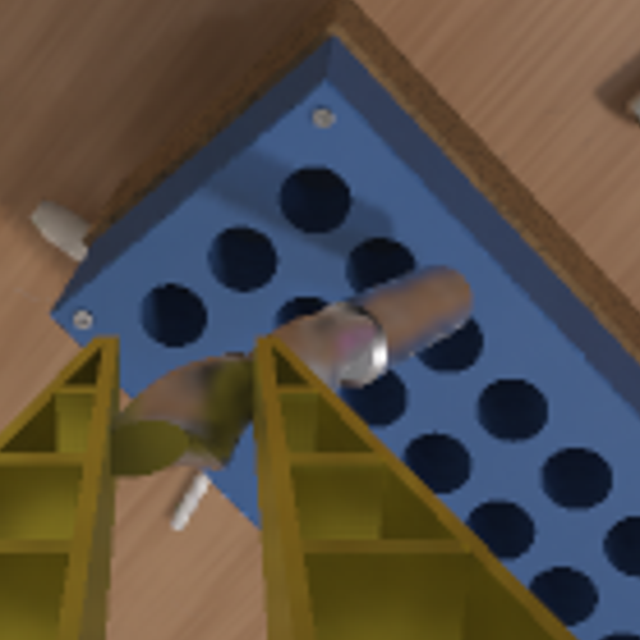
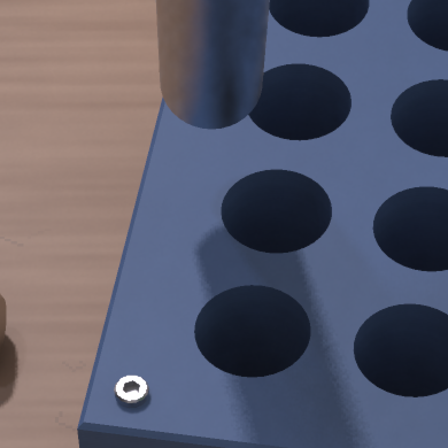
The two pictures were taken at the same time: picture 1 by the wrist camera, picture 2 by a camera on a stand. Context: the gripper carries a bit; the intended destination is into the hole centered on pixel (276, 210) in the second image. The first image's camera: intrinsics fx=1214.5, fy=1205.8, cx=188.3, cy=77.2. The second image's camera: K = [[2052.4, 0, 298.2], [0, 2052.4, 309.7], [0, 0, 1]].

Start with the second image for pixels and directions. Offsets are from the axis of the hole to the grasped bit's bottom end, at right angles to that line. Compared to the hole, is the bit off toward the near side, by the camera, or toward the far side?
Toward the far side, 7.4 mm.
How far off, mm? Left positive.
7.9 mm
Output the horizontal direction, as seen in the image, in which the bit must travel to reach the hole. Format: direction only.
right
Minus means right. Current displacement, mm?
7.9 mm
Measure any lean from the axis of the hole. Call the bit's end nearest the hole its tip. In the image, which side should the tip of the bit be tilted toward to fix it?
Right
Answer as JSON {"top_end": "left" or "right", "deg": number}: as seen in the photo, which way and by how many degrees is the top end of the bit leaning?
{"top_end": "right", "deg": 2}
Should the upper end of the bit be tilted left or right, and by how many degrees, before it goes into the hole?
Left, 2 degrees
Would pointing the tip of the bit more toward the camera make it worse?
No
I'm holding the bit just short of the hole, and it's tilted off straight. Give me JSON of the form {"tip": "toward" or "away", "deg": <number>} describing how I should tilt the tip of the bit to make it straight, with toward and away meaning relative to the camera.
{"tip": "toward", "deg": 24}
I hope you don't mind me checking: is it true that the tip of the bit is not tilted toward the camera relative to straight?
Yes
